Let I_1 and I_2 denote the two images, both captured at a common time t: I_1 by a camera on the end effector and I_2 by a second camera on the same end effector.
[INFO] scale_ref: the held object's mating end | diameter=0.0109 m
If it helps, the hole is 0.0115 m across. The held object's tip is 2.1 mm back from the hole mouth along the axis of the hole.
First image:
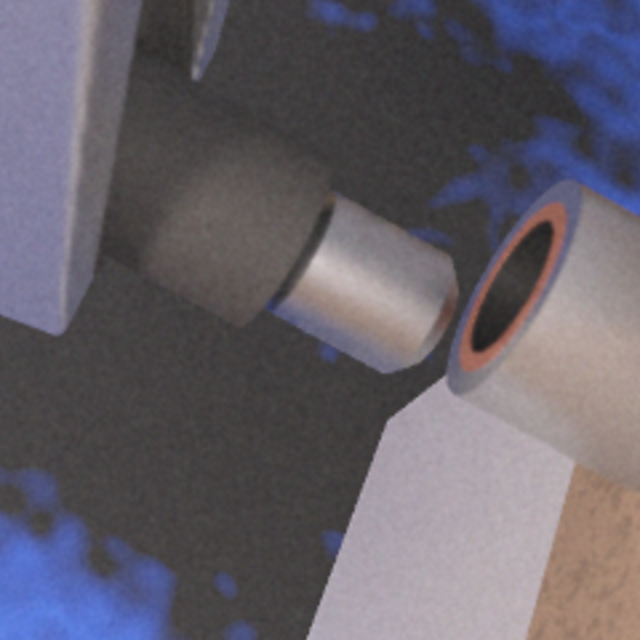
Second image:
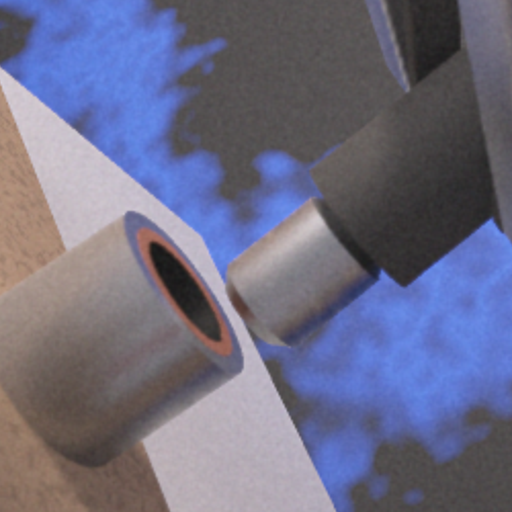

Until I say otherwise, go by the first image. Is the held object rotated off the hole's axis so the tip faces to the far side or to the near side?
Far side
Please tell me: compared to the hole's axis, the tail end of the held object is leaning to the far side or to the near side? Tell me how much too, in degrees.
Near side, 5 degrees
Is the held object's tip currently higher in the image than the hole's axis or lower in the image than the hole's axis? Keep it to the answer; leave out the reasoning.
Lower
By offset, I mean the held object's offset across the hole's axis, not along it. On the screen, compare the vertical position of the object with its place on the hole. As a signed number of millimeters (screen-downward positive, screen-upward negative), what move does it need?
-5.5 mm
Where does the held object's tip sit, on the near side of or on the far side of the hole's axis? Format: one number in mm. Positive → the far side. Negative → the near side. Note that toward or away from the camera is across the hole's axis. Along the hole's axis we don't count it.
7.9
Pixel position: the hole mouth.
(511, 286)
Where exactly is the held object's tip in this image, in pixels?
(431, 322)
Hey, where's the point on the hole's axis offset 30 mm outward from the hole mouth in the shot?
(162, 94)
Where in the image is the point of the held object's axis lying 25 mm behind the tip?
(162, 174)
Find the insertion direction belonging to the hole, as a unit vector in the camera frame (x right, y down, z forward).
[0.88, 0.48, 0.03]
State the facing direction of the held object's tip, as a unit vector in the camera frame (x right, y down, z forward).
[0.87, 0.48, 0.11]
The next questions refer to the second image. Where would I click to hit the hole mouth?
(185, 291)
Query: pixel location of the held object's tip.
(250, 314)
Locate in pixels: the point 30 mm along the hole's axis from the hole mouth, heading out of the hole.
(450, 113)
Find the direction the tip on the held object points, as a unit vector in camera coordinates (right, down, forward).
[-0.78, 0.63, -0.03]
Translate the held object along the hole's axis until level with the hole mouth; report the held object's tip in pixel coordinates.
(233, 326)
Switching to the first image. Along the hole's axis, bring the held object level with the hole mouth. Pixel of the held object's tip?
(453, 334)
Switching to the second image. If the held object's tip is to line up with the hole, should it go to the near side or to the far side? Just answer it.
Near side
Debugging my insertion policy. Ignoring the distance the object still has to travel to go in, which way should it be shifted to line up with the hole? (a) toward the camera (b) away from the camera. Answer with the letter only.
a
